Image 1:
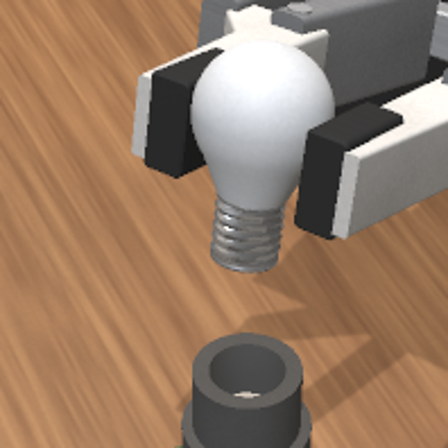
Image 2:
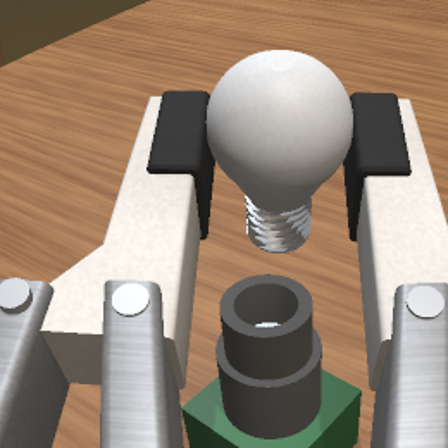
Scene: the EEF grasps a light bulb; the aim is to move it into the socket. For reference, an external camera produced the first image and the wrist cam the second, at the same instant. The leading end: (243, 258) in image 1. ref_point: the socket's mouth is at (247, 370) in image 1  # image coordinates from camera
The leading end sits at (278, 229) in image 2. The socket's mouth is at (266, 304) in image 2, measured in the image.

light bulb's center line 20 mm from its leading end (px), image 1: (258, 148)
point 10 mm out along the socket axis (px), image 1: (248, 327)
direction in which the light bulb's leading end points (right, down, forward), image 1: [-0.12, 0.84, 0.52]
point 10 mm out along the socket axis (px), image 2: (263, 267)
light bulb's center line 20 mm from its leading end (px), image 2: (279, 151)
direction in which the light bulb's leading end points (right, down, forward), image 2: [-0.02, 0.71, 0.71]
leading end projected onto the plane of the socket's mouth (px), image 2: (281, 314)
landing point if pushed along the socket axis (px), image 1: (242, 352)
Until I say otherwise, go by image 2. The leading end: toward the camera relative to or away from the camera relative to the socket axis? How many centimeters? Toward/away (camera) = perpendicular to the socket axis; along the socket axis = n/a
0.33 cm toward
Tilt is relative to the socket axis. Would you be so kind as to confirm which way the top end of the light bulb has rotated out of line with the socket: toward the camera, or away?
Toward
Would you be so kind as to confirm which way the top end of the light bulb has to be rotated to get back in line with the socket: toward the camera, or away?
Away
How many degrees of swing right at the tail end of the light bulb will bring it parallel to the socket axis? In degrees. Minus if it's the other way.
-1
